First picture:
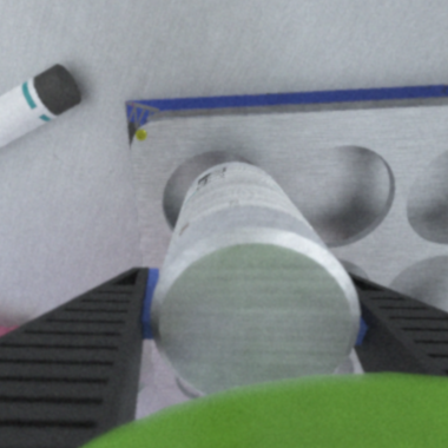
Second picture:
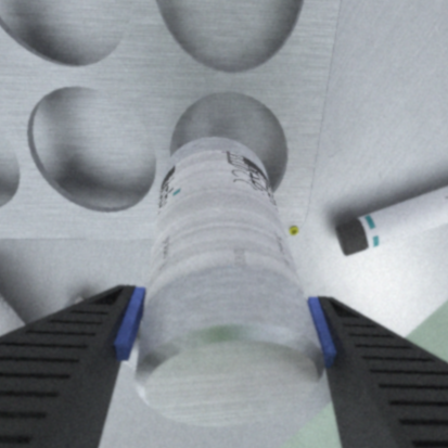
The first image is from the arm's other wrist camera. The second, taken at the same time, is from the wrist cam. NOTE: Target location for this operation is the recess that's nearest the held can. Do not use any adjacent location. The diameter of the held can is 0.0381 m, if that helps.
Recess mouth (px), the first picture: (215, 204)
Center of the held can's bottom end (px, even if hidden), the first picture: (232, 211)
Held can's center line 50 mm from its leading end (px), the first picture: (241, 264)
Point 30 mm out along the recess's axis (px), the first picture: (220, 235)
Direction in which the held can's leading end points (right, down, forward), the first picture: [0.10, -0.33, 0.94]
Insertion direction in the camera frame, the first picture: [0.03, -0.45, 0.89]
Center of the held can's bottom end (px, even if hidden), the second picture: (215, 188)
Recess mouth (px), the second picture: (229, 159)
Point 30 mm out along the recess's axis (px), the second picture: (231, 188)
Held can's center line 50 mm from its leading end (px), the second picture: (224, 285)
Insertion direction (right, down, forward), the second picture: [-0.06, -0.62, 0.78]
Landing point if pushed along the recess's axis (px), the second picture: (216, 170)
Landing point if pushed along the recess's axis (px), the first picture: (228, 194)
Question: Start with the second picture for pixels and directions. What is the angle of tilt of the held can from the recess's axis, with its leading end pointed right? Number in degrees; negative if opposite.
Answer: -3.5
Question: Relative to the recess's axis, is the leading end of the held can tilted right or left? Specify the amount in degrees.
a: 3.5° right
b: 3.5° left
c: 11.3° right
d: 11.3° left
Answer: b
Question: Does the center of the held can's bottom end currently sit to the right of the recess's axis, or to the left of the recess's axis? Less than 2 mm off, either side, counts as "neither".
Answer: Left
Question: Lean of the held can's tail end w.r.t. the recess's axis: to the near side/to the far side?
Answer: Far side
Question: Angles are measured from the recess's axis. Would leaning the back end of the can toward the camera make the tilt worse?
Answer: No
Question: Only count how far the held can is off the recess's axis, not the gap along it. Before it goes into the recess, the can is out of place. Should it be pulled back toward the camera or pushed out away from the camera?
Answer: Pulled back
